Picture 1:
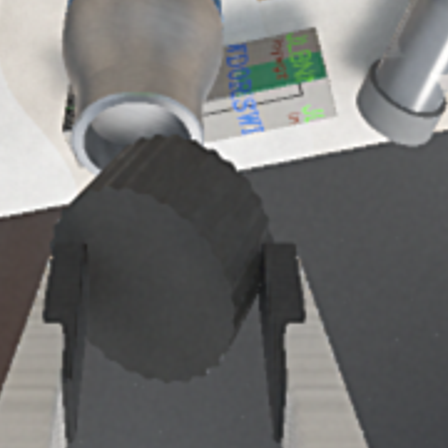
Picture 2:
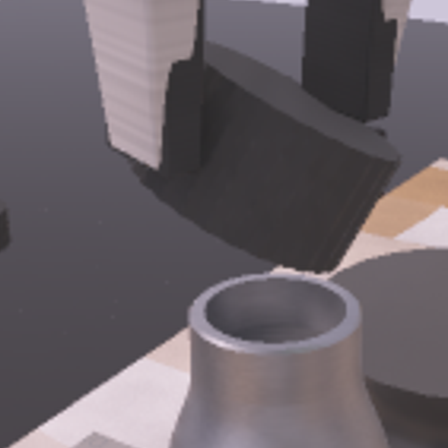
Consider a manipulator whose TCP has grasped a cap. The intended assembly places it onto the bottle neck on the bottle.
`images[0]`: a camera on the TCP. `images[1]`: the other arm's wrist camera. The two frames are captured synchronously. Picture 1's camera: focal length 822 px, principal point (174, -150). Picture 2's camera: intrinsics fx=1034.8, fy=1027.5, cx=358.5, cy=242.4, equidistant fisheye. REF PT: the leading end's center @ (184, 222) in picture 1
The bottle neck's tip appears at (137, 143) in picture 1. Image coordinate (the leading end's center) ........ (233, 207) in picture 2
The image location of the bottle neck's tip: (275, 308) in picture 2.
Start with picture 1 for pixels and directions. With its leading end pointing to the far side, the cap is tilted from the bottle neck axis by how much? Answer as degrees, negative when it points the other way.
+16.1
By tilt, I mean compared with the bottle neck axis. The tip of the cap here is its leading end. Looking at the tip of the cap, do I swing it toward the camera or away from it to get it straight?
Toward
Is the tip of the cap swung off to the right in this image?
Yes.
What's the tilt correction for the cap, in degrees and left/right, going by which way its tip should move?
25.7° left
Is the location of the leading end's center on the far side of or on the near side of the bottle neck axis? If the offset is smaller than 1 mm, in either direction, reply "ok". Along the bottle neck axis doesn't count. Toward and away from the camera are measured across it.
Near side
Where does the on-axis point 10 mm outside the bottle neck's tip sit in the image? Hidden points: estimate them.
(135, 182)
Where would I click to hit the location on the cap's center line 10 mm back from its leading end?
(160, 254)
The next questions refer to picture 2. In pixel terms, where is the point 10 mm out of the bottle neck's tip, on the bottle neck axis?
(274, 252)
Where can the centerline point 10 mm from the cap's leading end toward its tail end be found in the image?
(266, 149)
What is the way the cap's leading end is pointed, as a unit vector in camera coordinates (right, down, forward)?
[-0.50, 0.83, 0.23]
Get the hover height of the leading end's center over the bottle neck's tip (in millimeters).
21
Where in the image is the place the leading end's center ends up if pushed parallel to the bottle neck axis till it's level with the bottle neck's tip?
(237, 332)
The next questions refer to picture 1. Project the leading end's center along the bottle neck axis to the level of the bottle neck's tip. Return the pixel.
(183, 136)
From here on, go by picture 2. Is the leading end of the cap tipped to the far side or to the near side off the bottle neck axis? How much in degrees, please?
5.1 degrees to the near side
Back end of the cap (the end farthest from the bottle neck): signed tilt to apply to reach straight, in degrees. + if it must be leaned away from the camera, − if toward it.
-5.1°
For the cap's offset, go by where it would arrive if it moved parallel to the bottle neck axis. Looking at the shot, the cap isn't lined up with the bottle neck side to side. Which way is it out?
Left
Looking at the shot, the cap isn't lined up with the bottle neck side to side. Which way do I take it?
Right
